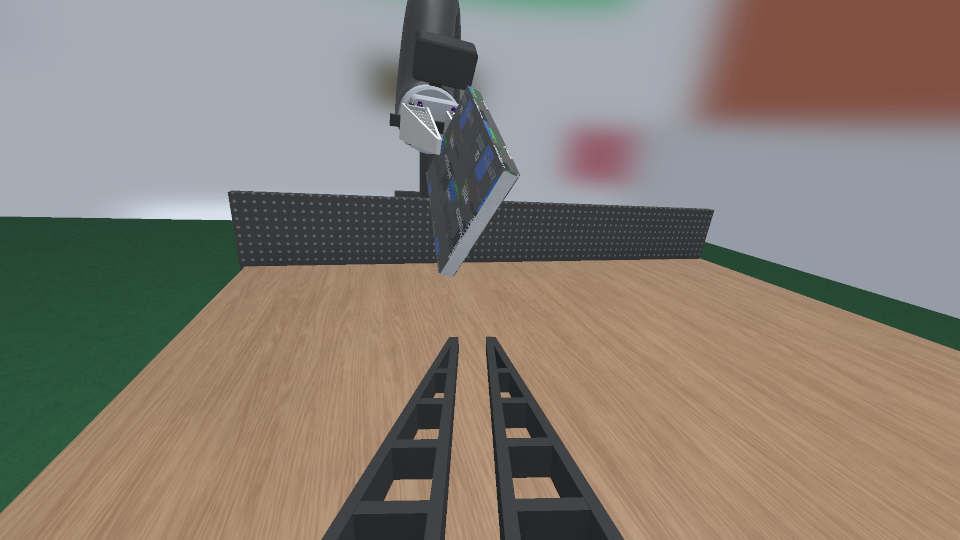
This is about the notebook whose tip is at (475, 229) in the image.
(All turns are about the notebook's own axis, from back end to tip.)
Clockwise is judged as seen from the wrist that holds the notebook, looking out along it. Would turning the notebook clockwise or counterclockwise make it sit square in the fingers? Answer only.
clockwise
